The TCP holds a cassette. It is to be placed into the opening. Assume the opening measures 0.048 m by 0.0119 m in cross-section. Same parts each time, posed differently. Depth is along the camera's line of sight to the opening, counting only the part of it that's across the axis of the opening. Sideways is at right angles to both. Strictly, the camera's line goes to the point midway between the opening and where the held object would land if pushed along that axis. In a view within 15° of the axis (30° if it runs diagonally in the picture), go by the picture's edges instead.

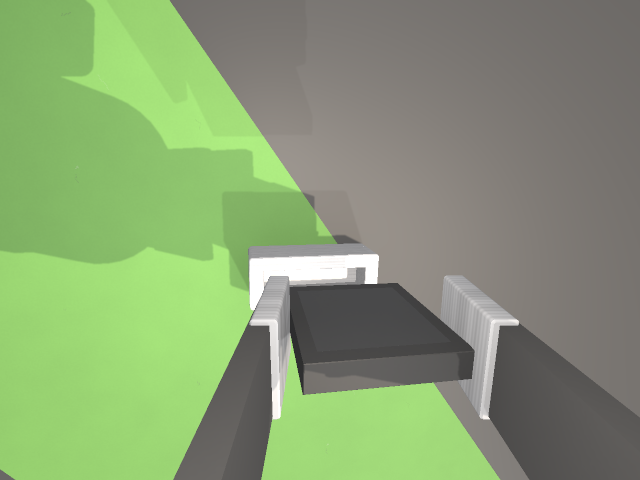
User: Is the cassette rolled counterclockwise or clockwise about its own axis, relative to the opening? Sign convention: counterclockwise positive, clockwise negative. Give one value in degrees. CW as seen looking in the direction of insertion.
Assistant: 0
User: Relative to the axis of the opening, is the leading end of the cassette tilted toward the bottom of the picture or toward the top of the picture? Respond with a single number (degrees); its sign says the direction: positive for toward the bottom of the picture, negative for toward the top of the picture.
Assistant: 0
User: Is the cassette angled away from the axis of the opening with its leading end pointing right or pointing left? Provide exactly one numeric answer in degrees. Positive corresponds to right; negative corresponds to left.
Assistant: 2

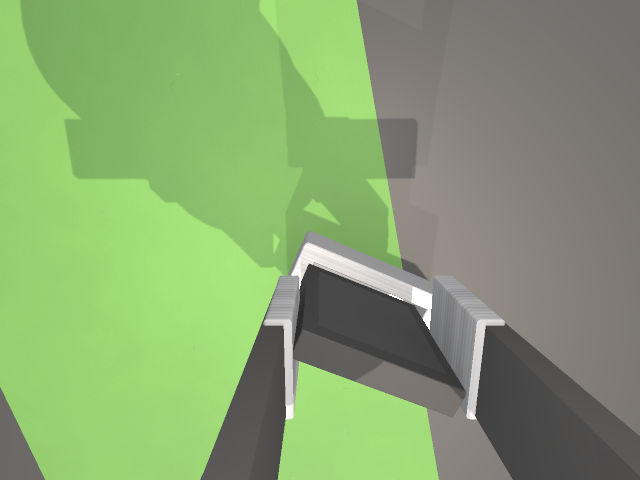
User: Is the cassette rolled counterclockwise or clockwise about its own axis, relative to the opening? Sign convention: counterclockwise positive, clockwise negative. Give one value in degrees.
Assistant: 1
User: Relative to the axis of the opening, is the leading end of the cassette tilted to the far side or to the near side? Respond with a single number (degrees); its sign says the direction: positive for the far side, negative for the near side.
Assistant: -1
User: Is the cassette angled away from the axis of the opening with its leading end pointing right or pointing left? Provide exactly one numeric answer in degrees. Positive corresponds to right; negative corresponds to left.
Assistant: 0

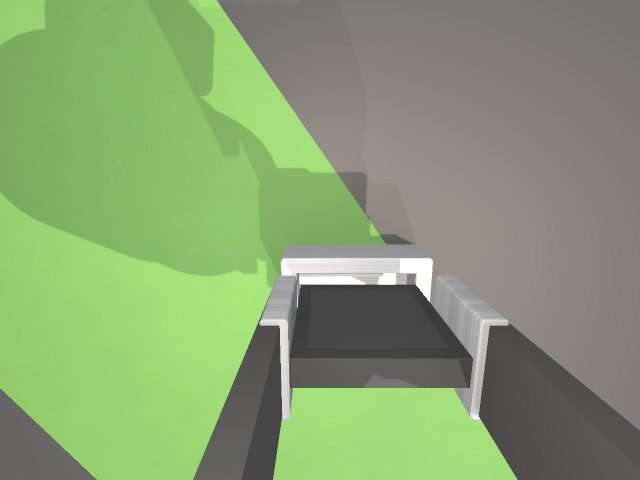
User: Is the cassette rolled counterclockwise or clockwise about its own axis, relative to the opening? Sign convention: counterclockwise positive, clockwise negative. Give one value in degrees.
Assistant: 0
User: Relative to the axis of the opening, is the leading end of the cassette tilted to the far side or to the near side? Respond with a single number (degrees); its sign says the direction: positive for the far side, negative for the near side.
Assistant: 0
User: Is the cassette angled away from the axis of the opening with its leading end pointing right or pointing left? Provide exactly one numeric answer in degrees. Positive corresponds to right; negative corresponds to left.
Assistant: 0

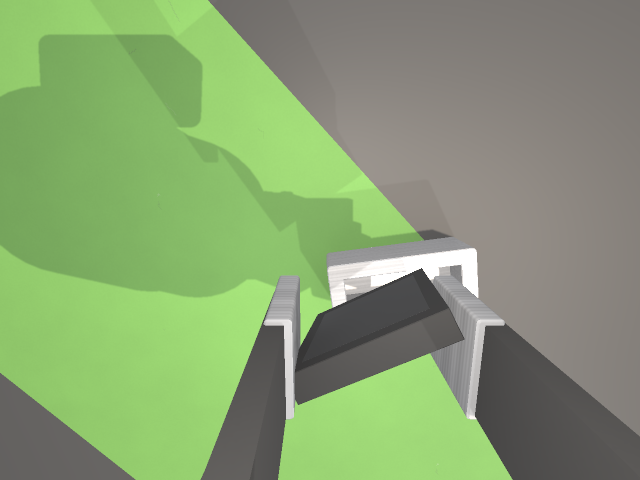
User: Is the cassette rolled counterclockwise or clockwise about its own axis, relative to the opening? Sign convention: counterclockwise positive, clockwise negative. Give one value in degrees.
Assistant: 20
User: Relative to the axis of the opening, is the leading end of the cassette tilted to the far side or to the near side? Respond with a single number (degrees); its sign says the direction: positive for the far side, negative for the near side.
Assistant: 10
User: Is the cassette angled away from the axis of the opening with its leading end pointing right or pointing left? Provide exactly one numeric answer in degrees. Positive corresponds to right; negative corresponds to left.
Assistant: 5

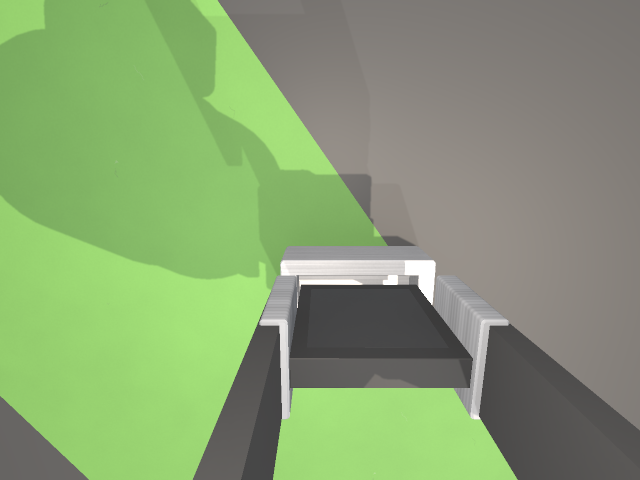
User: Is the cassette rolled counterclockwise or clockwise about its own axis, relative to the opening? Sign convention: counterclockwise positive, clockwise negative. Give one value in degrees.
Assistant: 0
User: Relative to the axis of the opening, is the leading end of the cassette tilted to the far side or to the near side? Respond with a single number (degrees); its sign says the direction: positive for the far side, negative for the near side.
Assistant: 0
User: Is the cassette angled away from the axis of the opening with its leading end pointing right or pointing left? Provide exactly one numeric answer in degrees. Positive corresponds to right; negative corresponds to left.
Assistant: 0

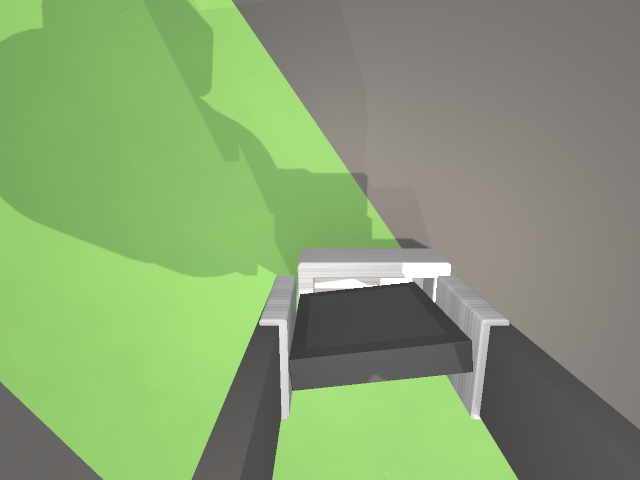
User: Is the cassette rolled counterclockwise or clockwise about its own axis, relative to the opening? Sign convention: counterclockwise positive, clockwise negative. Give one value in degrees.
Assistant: 6
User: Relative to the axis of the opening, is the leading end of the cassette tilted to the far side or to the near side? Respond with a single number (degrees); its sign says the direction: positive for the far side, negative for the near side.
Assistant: 4
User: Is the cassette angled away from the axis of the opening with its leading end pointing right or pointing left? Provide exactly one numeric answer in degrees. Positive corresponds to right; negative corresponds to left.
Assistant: -1

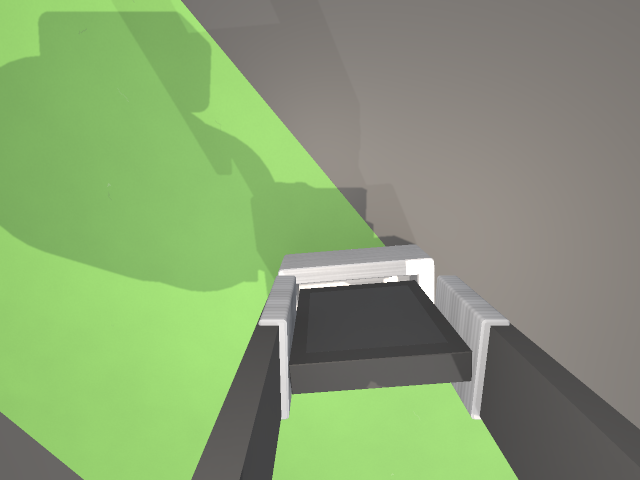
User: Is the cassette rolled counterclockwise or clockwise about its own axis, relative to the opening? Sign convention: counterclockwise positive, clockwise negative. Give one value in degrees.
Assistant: 0
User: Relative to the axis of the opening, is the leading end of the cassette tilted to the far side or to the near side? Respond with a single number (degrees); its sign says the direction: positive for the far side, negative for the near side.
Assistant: 0
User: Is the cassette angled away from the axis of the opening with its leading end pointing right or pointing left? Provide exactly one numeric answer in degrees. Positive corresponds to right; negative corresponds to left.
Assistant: 0

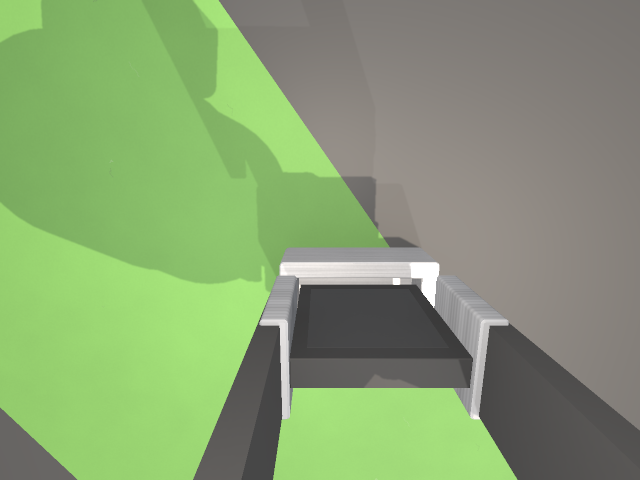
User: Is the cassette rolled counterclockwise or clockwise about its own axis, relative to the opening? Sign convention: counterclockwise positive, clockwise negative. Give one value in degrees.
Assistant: 0
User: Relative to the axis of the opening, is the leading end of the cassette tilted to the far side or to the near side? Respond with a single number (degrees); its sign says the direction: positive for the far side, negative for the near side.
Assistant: 0
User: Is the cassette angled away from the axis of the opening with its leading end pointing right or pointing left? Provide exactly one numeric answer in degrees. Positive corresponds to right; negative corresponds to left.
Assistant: 0
